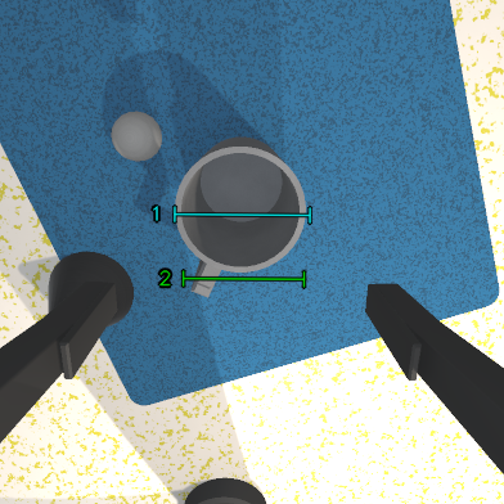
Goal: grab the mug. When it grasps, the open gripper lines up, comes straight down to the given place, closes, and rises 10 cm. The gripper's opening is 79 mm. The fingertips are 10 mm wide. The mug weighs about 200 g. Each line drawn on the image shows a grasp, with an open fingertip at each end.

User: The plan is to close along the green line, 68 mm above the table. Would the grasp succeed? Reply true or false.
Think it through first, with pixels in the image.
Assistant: Open fingertips: (183, 278) and (304, 279)
Way in: clear.
The fingers overlap it by 10 mm from their tips.
Width at the pads: 12 mm
Once gripped, the pads press on it head-on.
Weight: about 200 g
Center of mass: (237, 200), 50 mm horizontally from the middle of where it's gripped
The pads can hold that.
Answer: true
